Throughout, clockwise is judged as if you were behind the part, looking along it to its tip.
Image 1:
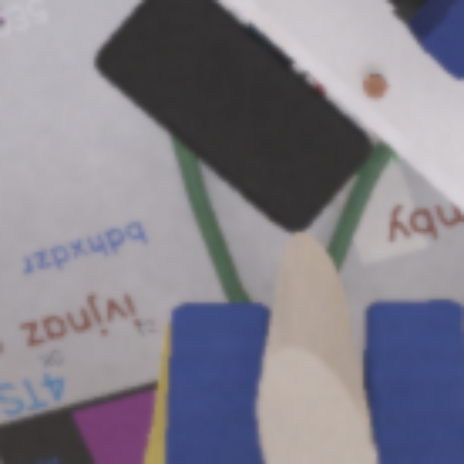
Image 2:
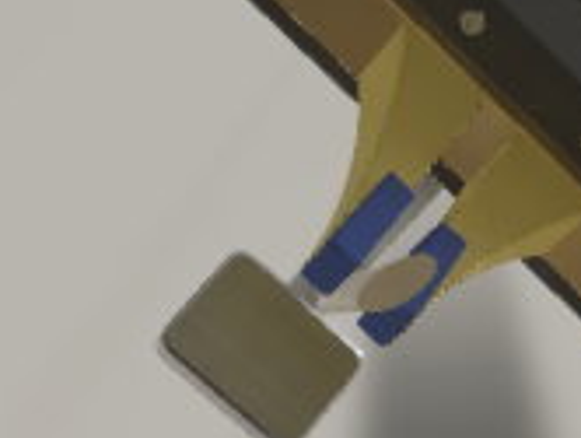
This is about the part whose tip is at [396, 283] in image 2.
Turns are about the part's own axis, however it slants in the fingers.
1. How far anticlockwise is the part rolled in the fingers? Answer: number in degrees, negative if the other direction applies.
17
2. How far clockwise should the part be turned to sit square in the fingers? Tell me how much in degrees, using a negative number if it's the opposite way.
17
